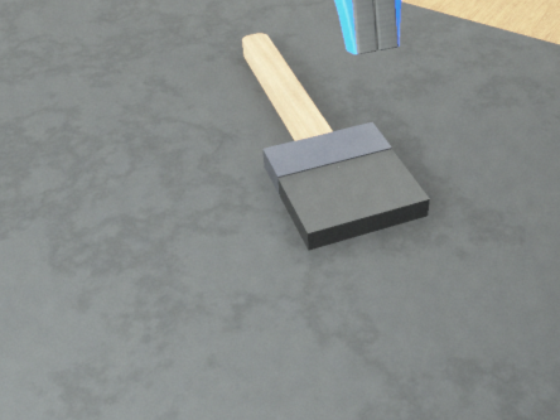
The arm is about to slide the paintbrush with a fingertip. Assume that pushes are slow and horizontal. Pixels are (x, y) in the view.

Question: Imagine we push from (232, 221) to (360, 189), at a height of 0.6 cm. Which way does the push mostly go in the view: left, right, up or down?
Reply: right

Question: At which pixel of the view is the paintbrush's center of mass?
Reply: (319, 145)

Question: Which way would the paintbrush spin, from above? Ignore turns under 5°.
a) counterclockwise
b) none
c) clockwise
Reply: a
